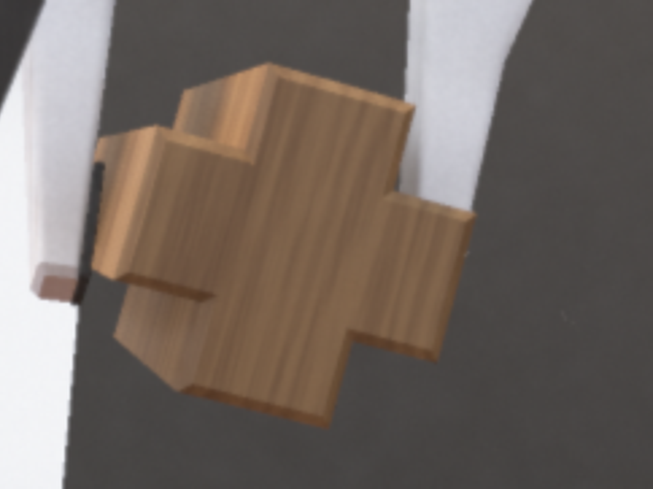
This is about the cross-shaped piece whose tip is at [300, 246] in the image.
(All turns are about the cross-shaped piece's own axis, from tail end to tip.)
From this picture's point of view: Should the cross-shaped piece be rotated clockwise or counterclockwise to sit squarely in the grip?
counterclockwise

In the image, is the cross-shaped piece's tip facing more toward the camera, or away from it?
toward

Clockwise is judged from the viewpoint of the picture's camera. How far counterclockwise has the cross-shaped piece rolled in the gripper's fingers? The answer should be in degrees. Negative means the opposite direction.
-7.0
